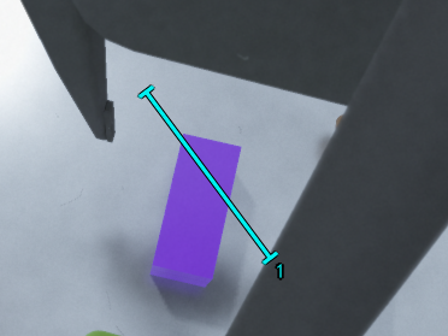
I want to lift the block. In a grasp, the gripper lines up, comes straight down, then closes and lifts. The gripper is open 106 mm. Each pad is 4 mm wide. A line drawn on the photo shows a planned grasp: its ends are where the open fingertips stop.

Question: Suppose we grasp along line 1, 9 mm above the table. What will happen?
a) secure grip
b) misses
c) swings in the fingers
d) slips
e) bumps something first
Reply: d
